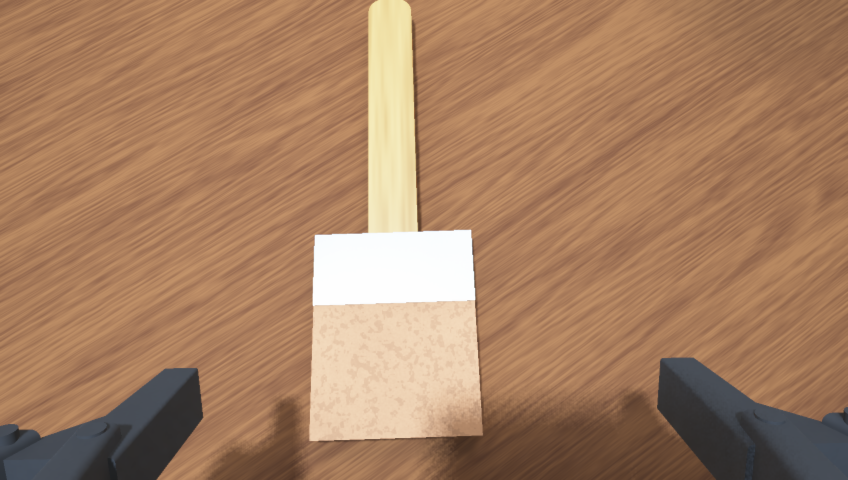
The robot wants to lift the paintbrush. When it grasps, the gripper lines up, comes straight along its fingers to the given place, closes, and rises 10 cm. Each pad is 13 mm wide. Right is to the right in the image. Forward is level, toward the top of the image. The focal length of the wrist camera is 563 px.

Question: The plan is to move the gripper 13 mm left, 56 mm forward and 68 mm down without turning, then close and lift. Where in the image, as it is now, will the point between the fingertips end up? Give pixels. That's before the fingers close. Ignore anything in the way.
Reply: (393, 243)

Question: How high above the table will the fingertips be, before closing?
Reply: 9 mm

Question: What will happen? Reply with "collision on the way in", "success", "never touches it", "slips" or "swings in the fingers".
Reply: success
